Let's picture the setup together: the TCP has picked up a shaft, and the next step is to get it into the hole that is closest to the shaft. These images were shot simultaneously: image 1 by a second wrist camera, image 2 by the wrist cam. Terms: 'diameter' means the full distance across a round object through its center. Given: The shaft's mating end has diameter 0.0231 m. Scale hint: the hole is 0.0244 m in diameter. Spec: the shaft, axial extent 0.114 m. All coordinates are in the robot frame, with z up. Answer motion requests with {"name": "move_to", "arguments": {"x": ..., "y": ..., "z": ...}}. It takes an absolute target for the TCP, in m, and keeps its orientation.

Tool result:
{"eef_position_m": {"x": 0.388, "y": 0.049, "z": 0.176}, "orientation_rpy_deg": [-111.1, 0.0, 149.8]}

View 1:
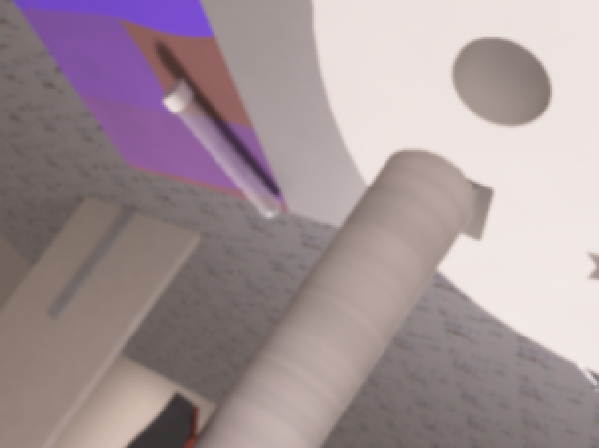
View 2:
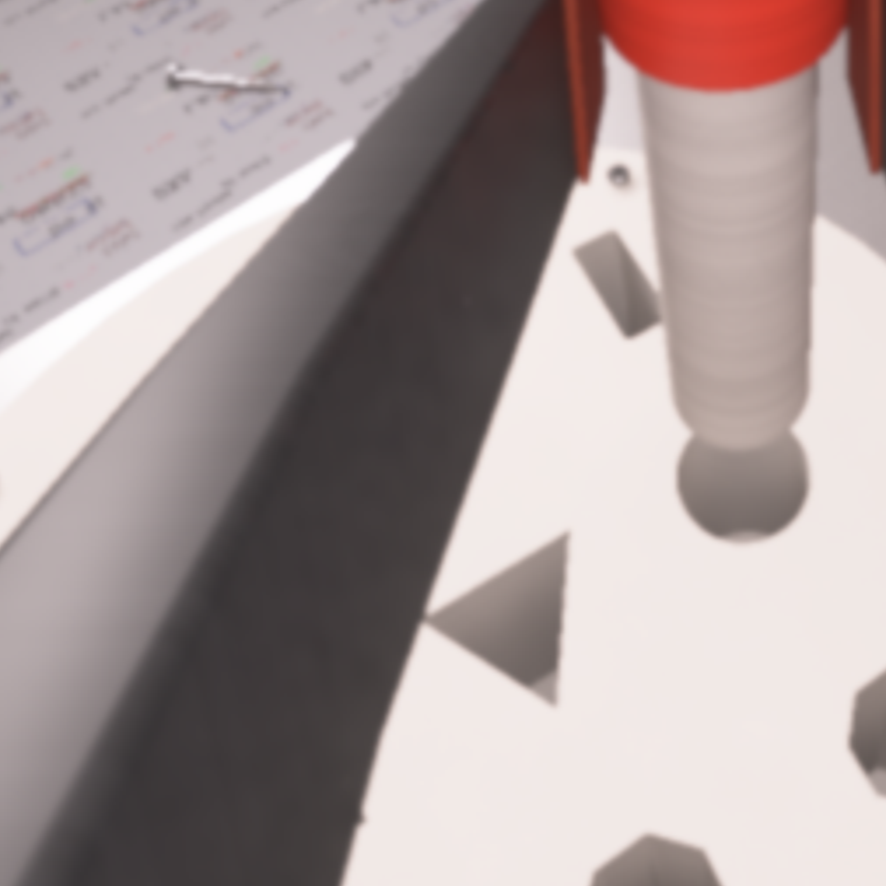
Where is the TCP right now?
{"x": 0.388, "y": 0.049, "z": 0.176}

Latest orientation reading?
[-111.1, 0.0, 149.8]

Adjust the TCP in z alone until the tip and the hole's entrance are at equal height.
{"name": "move_to", "arguments": {"x": 0.388, "y": 0.049, "z": 0.146}}

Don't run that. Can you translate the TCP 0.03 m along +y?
{"name": "move_to", "arguments": {"x": 0.388, "y": 0.079, "z": 0.176}}
